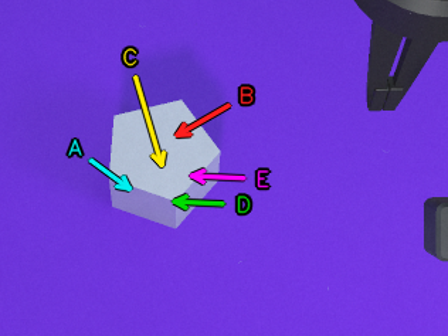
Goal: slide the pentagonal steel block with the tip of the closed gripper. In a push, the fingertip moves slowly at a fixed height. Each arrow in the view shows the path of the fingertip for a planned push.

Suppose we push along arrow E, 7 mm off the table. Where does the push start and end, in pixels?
From (243, 178) to (192, 175)

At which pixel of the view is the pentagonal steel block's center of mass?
(160, 164)

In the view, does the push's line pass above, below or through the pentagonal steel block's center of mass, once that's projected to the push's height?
Through it

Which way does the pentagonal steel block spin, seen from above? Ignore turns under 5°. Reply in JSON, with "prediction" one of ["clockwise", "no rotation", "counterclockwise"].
{"prediction": "no rotation"}
